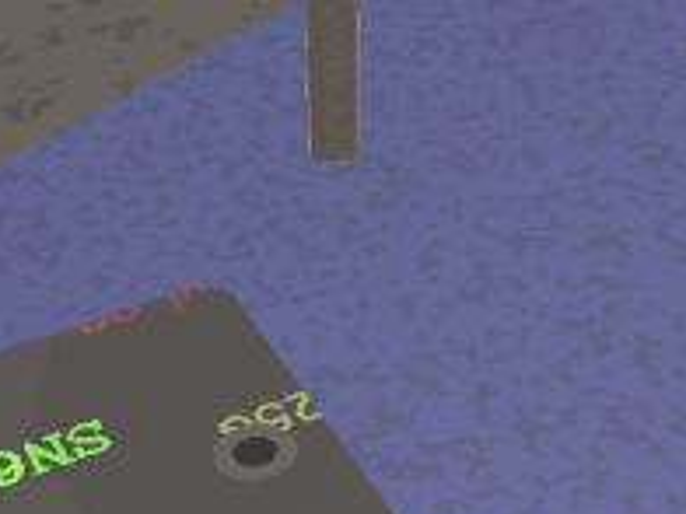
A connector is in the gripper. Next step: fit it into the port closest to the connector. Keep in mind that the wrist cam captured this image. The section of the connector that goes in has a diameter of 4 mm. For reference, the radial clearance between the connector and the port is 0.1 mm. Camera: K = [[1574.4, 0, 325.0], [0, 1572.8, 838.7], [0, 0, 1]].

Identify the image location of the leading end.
(334, 154)
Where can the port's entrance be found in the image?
(255, 452)
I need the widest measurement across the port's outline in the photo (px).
46
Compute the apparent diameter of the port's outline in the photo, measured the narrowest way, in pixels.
30
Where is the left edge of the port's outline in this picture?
(232, 454)
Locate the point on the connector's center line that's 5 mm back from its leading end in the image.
(332, 94)
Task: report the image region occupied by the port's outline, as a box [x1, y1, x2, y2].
[232, 437, 278, 467]
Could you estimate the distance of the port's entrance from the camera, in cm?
15.0 cm
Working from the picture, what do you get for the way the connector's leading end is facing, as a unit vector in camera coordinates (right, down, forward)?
[0.02, 0.58, 0.81]
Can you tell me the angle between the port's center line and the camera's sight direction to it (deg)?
50
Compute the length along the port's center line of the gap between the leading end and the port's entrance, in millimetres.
26.0
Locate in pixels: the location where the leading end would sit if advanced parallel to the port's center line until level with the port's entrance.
(353, 414)
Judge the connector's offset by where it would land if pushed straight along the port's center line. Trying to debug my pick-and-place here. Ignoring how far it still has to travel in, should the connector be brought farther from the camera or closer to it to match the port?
Closer
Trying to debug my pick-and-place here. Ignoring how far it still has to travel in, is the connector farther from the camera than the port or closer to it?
Farther
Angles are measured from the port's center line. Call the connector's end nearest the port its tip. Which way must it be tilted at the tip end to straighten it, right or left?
right
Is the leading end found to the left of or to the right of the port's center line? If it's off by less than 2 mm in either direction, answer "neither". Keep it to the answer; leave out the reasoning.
Right
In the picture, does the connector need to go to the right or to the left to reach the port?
It needs to go to the left.
